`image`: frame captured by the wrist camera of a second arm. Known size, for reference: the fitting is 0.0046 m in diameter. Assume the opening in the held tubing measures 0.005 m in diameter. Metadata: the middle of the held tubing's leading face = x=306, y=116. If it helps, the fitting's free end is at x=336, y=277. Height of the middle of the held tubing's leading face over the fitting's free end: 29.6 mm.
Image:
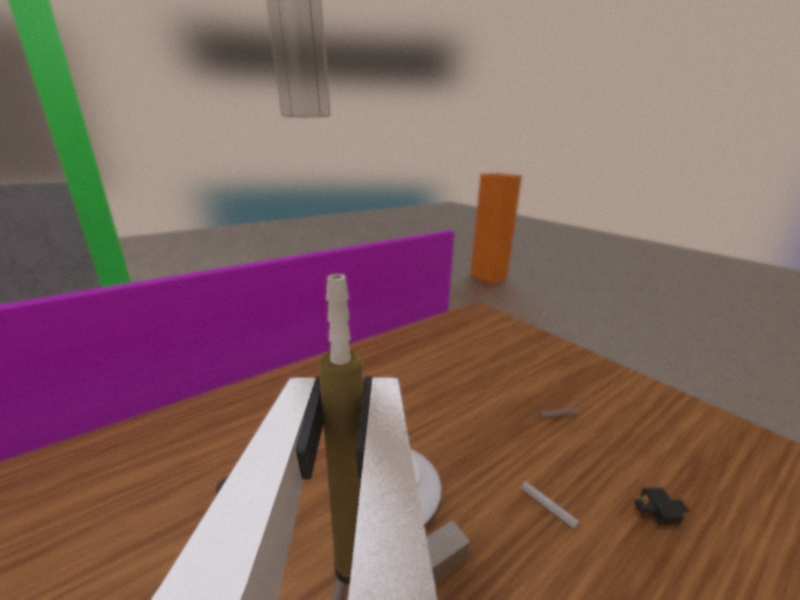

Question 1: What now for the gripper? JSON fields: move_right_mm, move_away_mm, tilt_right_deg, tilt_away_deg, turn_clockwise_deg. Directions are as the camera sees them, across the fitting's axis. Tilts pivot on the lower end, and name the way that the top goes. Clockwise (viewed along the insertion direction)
{"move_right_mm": 3.7, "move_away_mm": -1.9, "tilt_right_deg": 2, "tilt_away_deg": 0, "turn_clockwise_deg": 0}
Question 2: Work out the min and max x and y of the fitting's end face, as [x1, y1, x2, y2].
[327, 274, 345, 280]
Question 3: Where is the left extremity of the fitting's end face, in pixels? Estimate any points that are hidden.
x=327, y=277
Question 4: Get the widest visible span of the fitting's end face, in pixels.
18 px
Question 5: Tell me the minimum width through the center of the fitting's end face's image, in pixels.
6 px
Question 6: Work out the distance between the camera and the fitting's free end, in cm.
7.7 cm
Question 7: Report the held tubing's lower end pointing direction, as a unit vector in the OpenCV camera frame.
[0.02, 0.92, 0.40]
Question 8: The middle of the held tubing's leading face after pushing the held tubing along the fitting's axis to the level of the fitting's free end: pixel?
x=318, y=275
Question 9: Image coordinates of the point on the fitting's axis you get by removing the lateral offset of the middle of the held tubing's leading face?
x=328, y=116
